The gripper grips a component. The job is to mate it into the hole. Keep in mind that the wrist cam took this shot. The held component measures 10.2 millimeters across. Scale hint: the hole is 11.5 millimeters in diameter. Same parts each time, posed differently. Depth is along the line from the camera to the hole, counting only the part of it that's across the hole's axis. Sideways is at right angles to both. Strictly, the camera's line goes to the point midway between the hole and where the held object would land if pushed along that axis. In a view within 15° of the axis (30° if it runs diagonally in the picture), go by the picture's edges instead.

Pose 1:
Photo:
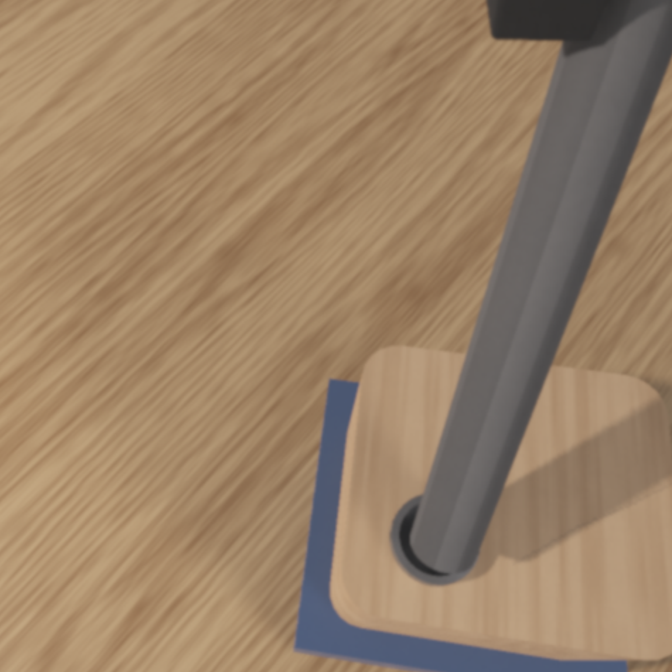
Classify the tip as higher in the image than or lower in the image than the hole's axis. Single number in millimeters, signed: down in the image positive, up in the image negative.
1.6
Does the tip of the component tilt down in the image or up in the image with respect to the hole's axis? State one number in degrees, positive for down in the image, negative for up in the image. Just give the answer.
32
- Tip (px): (443, 545)

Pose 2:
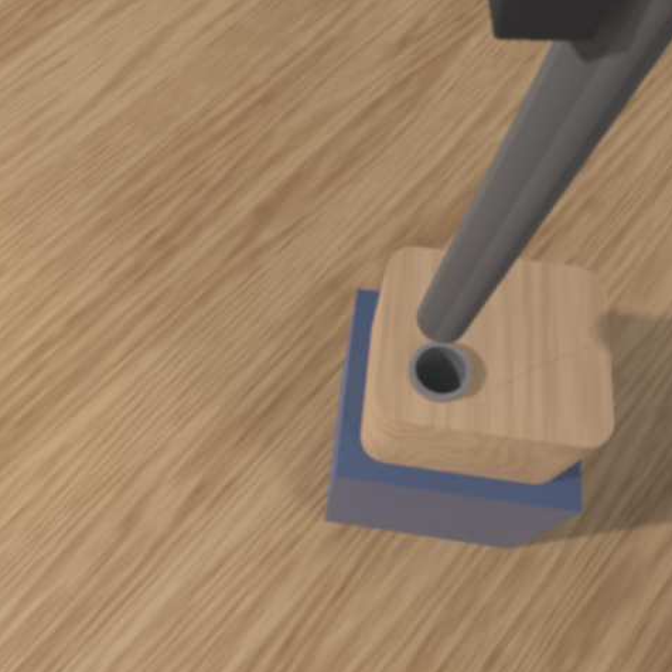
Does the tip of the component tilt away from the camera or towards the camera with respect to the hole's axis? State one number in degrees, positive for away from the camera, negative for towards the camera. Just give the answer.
1
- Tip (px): (442, 319)

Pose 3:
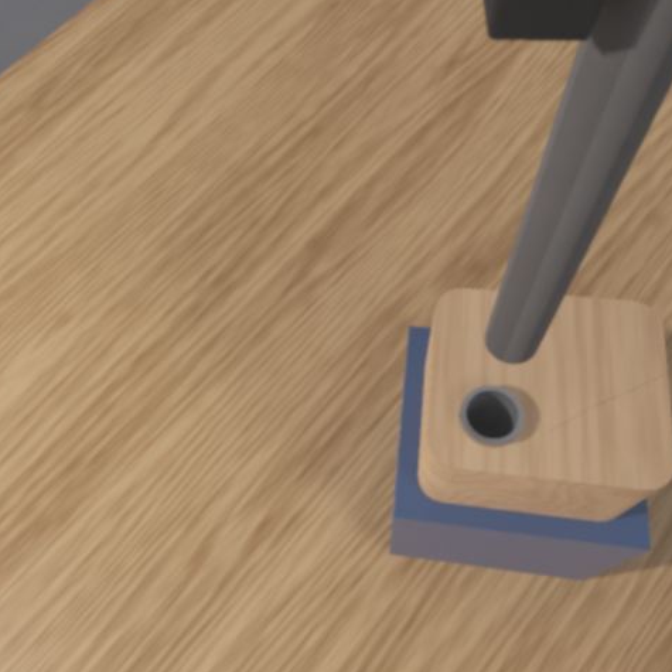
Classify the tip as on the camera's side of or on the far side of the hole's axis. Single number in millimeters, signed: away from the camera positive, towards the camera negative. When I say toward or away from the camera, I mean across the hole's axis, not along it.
4.2
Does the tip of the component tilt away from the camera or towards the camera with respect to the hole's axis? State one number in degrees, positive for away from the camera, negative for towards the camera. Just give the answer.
0
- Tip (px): (511, 339)

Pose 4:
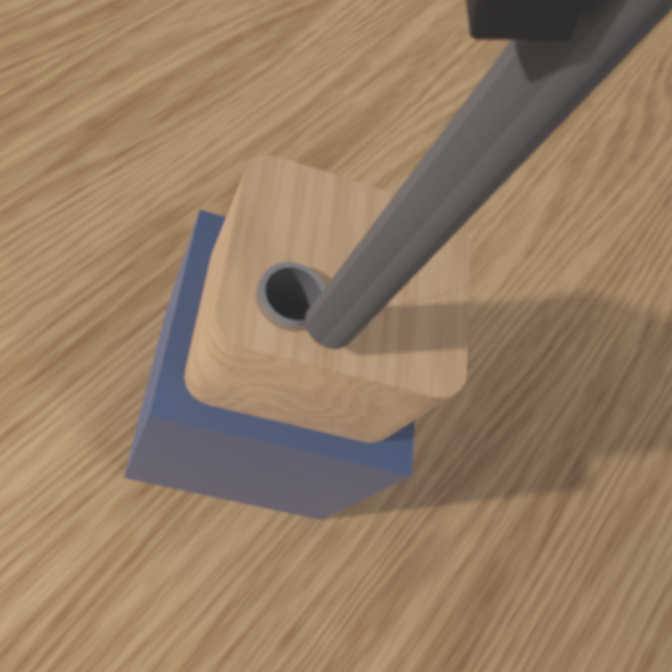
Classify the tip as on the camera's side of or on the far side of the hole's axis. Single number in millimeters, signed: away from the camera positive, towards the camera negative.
-1.9
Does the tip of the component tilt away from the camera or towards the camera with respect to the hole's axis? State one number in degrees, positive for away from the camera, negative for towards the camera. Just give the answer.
0
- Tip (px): (330, 324)

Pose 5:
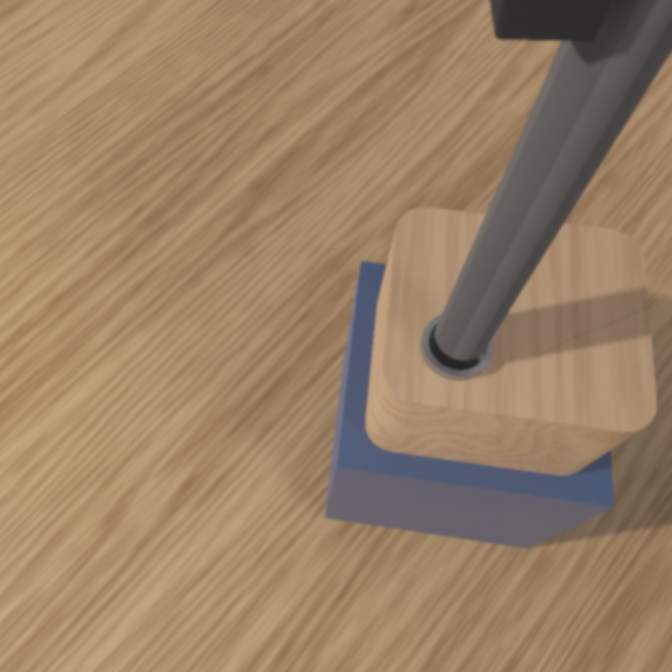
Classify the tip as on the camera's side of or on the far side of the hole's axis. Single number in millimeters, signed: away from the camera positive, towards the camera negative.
0.0
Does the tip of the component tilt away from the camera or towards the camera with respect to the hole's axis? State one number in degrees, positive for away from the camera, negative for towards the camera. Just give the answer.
0
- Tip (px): (461, 336)

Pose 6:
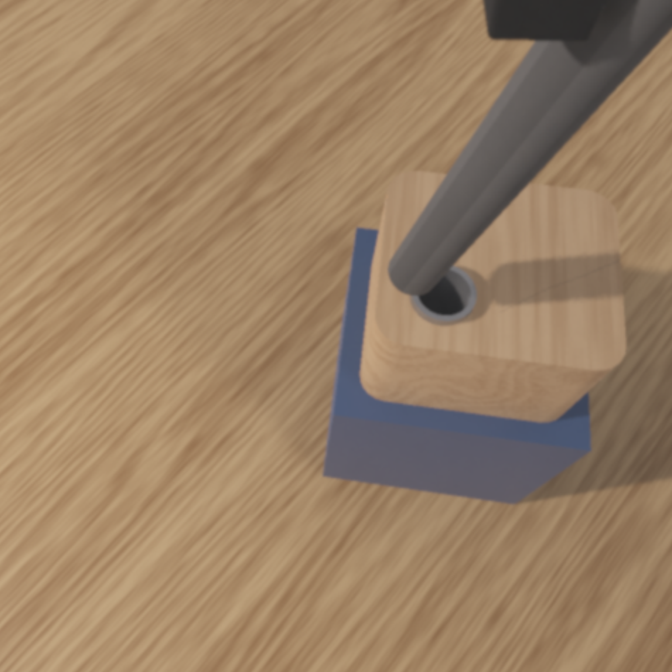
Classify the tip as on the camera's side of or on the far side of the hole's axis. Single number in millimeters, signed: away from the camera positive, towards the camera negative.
-4.7
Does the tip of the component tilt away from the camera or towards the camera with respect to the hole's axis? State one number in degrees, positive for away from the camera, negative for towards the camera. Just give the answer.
7
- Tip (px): (412, 271)

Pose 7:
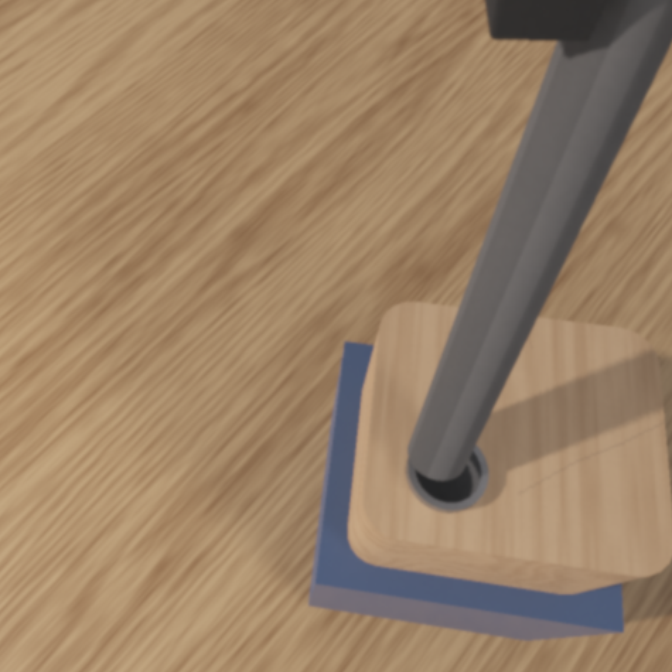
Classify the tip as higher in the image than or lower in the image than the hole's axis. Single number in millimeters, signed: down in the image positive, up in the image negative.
-2.1
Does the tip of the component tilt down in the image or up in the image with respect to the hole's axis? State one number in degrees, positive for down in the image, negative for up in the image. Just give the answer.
18
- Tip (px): (436, 454)

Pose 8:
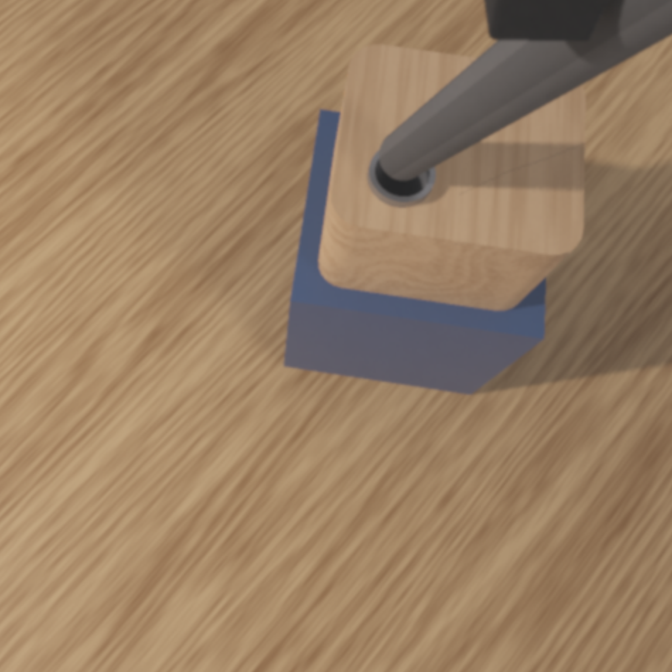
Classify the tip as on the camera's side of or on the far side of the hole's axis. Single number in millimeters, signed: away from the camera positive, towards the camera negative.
1.1
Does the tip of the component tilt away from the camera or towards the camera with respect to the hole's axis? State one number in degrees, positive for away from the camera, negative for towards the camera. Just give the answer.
17
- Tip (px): (403, 155)
